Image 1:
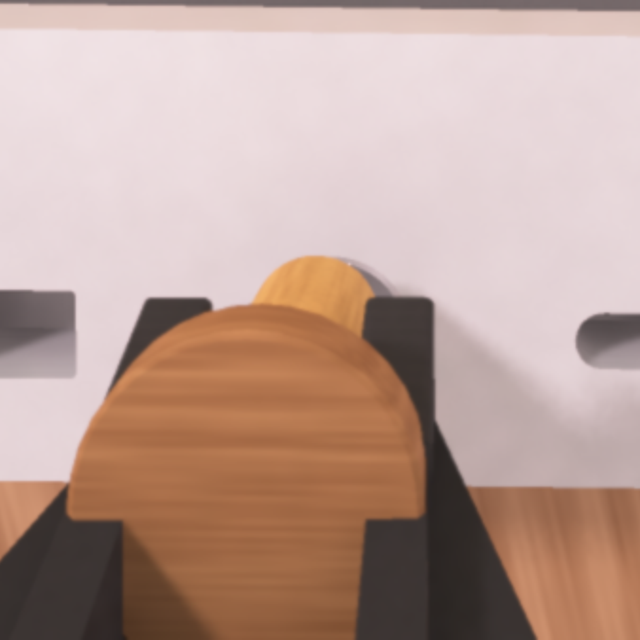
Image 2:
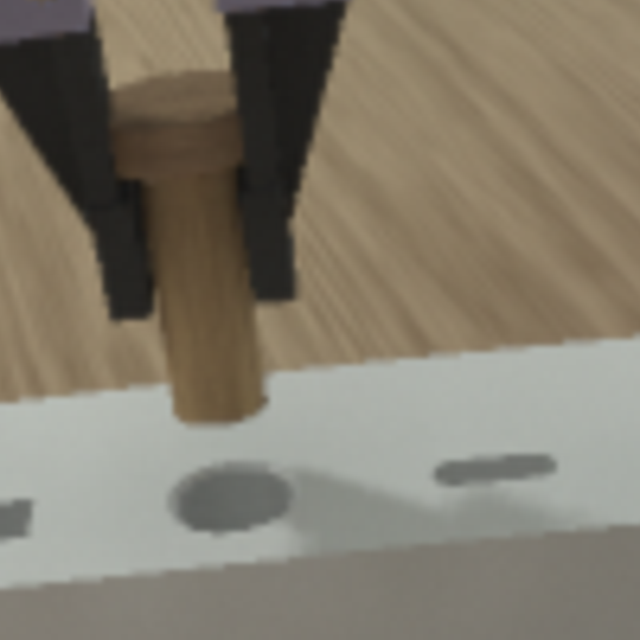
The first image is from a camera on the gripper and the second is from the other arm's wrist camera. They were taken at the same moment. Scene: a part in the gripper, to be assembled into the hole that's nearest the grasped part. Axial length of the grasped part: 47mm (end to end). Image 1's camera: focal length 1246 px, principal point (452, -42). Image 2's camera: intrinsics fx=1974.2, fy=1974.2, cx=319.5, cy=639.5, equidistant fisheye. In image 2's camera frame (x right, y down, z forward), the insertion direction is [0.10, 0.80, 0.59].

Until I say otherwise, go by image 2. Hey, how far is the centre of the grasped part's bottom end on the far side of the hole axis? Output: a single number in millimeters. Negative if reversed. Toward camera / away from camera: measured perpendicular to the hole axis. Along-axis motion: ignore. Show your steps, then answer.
Image 2: tip at (220, 405), hole at (233, 495)
Image 1: tip at (315, 318), hole at (330, 337)
Let g be the gap along the axis, d the offset away from image 2's camera, and s the offset to the right in image 2
s ≈ 0.1 mm
In image 2 it looks 13.2 mm out along the axis: 0.85 g + 0.52 d = 13.2
In image 1 it looks -1.6 mm out along the axis: 0.36 g - 0.88 d - 0.31 s = -1.6
Solving: g = 11.5 mm, d = 6.5 mm
=> +6.5
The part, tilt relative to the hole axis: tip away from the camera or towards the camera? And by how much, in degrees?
Towards, 4°
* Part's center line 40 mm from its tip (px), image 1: (259, 471)
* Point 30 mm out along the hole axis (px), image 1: (298, 456)
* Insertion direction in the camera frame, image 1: [0.00, -0.06, 1.00]
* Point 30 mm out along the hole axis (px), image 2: (205, 311)
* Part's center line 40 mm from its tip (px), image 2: (183, 143)
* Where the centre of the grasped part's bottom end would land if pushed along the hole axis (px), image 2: (230, 472)
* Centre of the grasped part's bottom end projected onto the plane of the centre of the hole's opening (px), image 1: (326, 283)
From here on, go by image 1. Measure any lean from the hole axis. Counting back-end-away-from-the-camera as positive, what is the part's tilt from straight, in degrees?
-4 degrees
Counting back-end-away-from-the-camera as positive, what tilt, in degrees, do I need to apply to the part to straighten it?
4 degrees
